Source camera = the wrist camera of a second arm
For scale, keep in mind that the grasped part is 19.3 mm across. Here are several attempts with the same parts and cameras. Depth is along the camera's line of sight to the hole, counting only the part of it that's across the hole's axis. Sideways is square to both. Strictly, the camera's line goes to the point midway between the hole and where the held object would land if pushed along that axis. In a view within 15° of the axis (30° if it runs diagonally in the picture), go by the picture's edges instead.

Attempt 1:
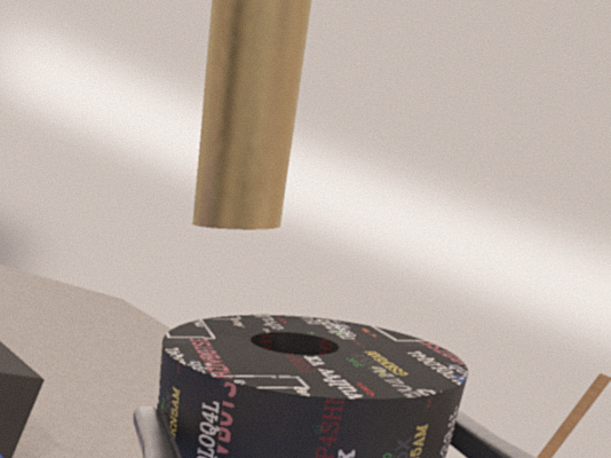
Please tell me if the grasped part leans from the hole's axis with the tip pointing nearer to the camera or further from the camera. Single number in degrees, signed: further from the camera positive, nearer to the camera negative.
0
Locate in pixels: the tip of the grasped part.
(235, 225)
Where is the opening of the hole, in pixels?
(293, 343)
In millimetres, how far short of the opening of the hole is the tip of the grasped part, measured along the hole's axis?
26.5 mm

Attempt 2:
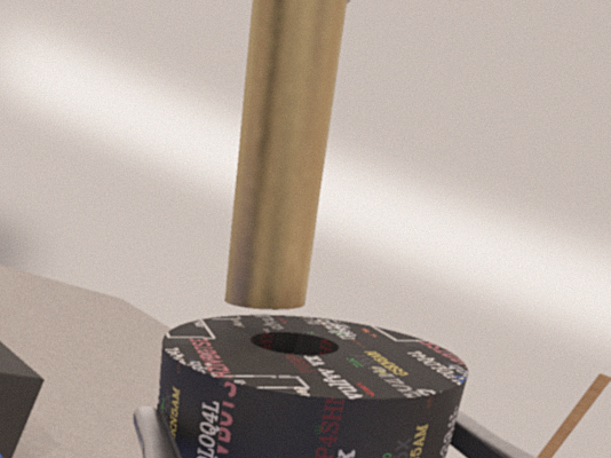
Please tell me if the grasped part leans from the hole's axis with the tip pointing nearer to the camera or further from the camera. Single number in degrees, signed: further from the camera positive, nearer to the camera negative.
-1
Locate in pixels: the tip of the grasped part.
(264, 302)
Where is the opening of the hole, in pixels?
(293, 343)
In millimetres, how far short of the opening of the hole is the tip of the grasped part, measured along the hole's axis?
6.9 mm

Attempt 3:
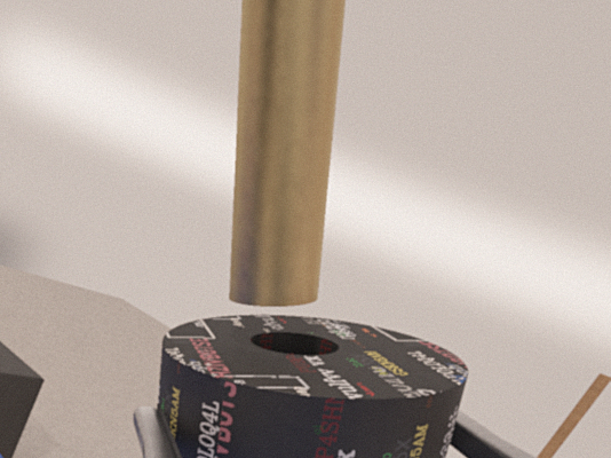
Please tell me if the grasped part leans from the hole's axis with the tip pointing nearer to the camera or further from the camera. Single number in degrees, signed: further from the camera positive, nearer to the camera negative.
0
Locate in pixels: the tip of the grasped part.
(272, 298)
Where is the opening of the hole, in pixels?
(293, 343)
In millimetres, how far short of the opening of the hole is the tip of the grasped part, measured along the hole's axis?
10.7 mm

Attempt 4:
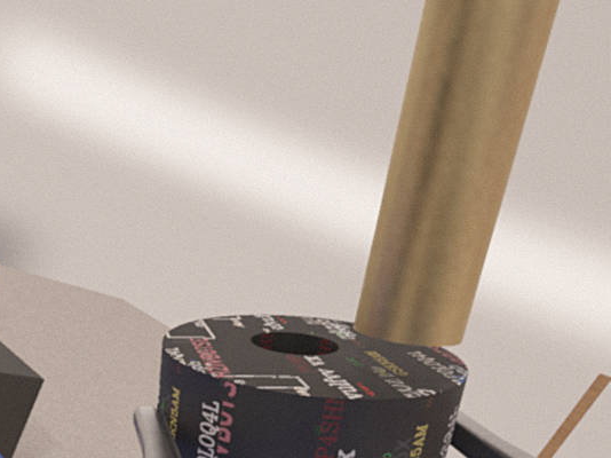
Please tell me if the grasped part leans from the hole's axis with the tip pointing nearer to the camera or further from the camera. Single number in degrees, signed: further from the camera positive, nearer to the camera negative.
-2
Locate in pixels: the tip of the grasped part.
(405, 333)
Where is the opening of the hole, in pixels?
(293, 343)
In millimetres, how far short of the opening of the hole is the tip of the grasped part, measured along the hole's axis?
8.4 mm

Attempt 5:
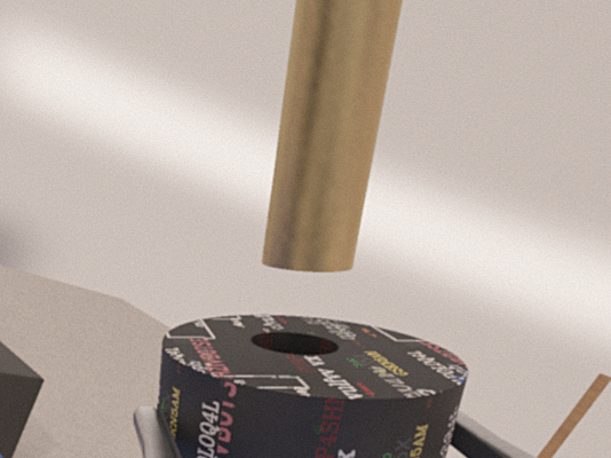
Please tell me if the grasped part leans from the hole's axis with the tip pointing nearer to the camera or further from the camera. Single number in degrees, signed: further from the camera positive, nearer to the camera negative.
0
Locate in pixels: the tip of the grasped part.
(305, 264)
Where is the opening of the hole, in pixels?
(293, 343)
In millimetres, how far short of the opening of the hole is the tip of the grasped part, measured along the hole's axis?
18.3 mm

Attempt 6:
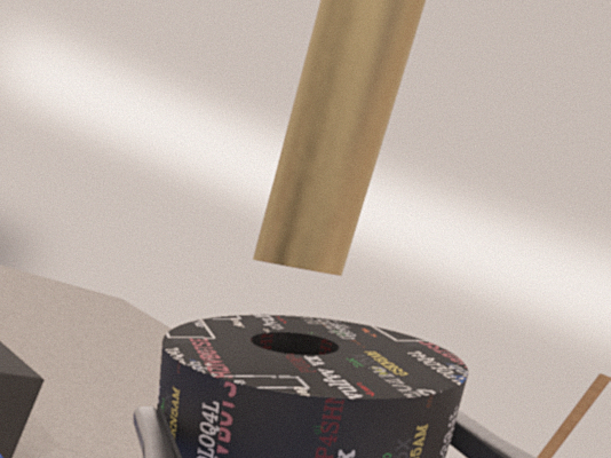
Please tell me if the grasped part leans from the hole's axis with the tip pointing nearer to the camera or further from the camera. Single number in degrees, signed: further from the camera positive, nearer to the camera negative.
-8
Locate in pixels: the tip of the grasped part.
(296, 267)
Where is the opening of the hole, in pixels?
(293, 343)
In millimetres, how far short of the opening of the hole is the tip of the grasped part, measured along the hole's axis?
17.9 mm

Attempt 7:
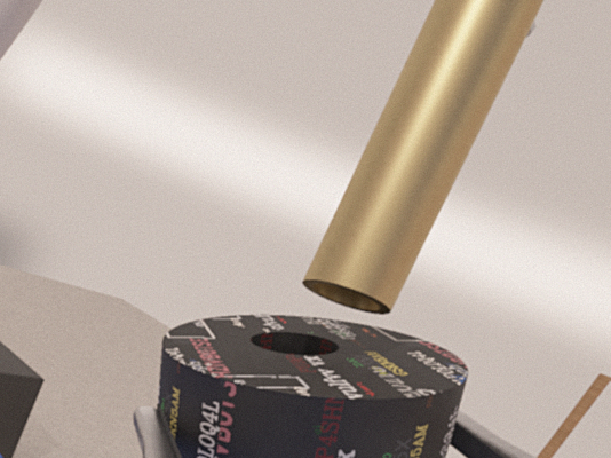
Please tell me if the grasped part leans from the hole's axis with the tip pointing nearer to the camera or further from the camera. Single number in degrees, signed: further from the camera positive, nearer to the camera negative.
-23
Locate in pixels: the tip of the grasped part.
(345, 297)
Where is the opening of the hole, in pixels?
(293, 343)
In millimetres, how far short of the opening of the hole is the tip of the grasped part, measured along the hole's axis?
12.4 mm
